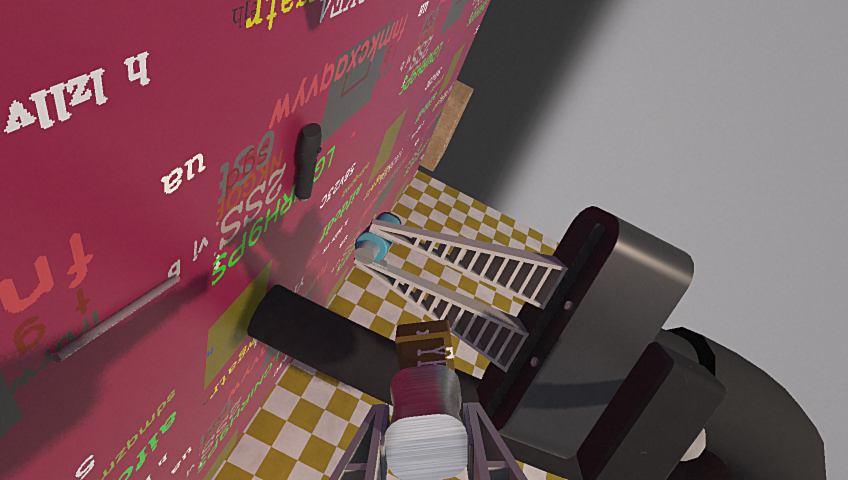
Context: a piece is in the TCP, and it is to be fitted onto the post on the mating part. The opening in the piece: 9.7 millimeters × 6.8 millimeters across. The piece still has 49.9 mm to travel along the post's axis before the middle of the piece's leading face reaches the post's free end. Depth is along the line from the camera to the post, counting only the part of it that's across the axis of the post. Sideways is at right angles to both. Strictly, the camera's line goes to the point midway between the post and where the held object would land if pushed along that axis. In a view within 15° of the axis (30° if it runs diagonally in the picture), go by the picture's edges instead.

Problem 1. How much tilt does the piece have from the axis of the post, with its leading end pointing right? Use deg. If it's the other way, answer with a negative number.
-4.3
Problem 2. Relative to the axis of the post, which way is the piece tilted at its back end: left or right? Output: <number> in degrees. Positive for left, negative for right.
-4.3
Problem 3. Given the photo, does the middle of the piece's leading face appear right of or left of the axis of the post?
Right
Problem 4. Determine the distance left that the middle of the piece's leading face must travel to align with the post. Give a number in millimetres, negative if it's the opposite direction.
34.6
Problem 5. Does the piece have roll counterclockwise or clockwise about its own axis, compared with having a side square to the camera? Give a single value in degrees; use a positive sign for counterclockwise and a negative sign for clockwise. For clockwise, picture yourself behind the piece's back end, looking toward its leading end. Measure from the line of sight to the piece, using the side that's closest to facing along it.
6.1
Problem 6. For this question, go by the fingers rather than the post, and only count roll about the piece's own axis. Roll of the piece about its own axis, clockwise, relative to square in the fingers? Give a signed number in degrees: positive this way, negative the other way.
-6.1
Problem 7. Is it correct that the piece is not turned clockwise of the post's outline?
Yes
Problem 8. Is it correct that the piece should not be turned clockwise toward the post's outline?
No
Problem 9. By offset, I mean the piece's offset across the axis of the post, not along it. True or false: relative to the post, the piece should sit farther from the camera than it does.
False
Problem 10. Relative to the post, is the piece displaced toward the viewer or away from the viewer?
Away from the viewer
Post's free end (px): [364, 256]
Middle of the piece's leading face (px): [425, 341]
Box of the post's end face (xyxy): [354, 247, 373, 264]
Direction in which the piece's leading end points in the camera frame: [-0.01, -0.25, 0.97]
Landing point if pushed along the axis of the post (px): [431, 294]
